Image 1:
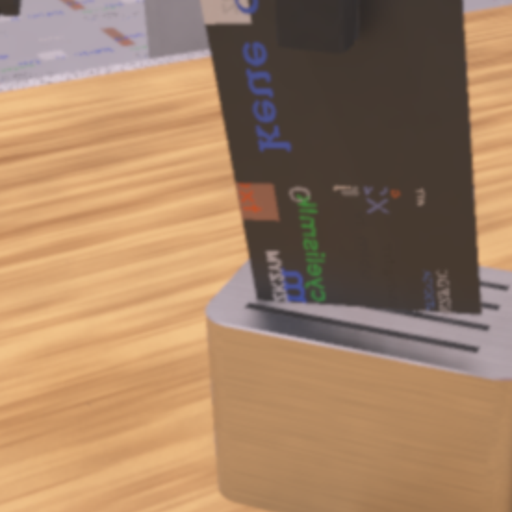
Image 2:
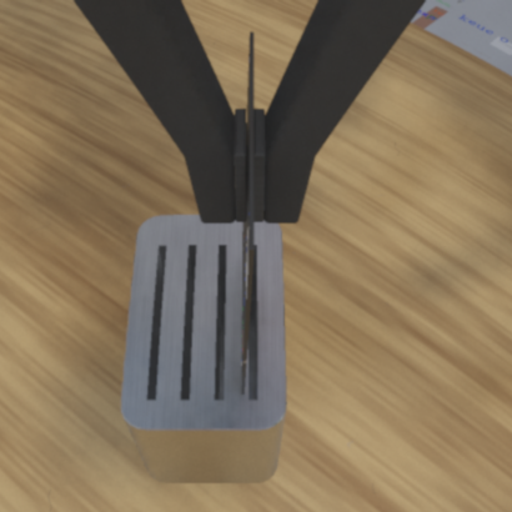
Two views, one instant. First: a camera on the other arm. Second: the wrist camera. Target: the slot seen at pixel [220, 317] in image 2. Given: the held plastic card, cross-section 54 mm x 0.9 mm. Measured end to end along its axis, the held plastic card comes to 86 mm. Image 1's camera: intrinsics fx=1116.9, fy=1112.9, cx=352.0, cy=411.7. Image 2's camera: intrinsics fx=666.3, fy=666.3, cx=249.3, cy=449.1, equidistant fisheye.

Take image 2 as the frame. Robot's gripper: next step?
Swing the held plastic card's top 8° away from the camera, pivoting on its tip. Shift the held plastic card 6.9 mm left. Then guide it straight in.
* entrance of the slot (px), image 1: [372, 306]
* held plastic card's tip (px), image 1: [365, 307]
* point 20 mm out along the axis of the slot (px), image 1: [375, 229]
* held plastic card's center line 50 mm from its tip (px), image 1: [338, 91]
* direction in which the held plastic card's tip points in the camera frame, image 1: [0.12, 0.82, 0.56]
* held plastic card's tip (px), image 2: [243, 309]
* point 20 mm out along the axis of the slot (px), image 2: [218, 280]
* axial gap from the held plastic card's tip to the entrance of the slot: 3.7 mm
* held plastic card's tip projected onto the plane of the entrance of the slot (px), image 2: [243, 315]
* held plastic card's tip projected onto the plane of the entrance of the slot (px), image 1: [365, 321]
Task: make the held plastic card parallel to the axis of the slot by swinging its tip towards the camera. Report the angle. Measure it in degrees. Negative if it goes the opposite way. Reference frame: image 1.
-1
